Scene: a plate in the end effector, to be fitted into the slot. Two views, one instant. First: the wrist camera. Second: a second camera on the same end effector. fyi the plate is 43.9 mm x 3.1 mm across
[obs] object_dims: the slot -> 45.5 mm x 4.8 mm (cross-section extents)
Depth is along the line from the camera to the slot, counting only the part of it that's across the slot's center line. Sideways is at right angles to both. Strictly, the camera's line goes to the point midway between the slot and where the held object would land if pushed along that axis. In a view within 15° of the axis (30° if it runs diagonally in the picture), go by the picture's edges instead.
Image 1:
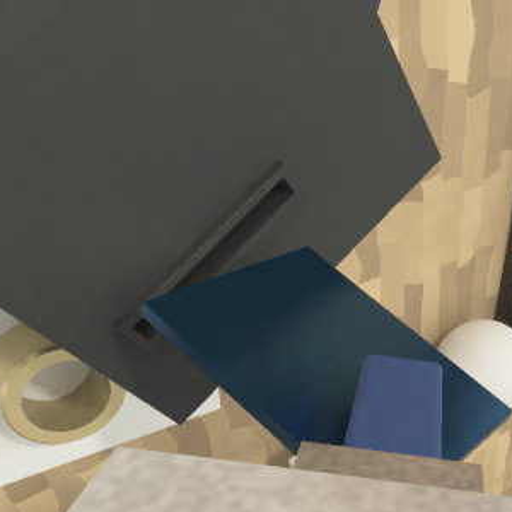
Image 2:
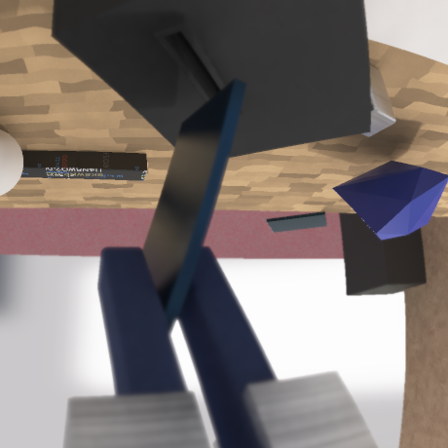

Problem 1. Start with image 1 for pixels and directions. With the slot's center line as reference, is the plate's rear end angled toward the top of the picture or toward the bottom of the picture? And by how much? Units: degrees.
0.0 deg
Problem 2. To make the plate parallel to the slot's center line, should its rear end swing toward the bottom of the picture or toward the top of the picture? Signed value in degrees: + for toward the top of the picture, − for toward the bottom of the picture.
0.0
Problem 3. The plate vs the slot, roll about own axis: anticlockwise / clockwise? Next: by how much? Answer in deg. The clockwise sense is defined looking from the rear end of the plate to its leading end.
41.1 deg clockwise
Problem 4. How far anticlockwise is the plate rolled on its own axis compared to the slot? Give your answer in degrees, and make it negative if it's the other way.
-41.1
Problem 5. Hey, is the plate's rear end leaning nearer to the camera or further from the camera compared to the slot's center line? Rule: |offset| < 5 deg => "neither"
Further
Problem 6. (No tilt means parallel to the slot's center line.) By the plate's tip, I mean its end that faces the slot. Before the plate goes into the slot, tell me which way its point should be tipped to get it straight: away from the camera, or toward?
Away
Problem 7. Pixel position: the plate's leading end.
(232, 276)
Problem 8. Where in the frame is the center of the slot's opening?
(215, 258)
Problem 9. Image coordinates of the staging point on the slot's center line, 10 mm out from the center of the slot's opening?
(237, 277)
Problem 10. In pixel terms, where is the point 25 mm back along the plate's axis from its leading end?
(318, 349)
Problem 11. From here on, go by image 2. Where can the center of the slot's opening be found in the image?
(205, 80)
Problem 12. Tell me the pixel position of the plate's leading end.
(209, 105)
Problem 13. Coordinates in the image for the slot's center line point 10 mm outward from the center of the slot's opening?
(209, 110)
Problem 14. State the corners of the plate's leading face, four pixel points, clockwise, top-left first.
(182, 122), (234, 77), (246, 83), (190, 125)
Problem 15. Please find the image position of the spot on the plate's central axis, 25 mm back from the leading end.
(185, 191)
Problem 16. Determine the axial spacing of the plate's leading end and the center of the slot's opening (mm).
8.9
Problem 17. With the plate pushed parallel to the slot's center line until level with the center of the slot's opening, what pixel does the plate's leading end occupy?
(205, 79)
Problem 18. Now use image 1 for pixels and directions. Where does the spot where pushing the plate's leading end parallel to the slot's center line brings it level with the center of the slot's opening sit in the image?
(213, 259)
